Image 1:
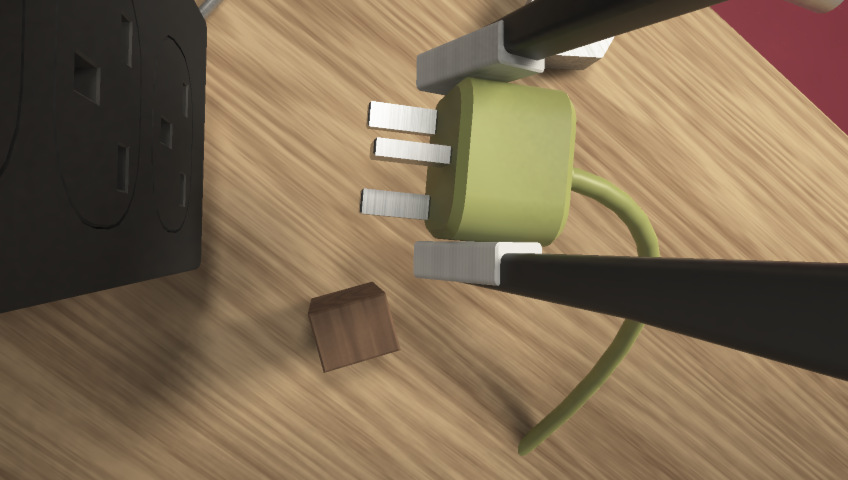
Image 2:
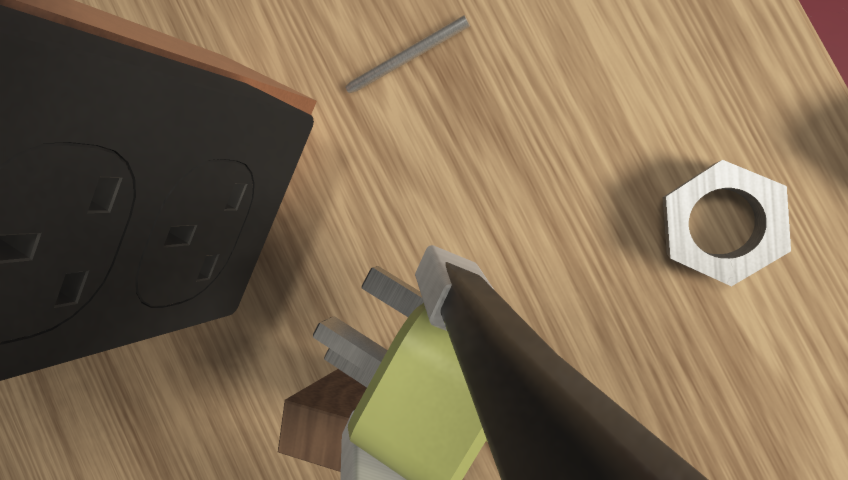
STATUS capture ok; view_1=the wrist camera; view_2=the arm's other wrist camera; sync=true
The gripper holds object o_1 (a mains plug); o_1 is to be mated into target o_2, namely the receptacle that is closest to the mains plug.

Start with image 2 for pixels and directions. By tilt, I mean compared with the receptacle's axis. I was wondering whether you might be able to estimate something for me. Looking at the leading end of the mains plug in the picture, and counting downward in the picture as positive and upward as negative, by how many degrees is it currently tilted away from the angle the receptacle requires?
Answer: -2°
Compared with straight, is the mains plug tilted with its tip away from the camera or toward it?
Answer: It's tilted with its tip toward the camera.
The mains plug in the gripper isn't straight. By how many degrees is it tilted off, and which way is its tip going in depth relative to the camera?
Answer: 4°, tip toward the camera
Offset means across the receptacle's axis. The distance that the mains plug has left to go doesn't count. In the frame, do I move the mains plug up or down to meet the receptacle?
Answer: up
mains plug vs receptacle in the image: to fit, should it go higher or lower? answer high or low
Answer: high
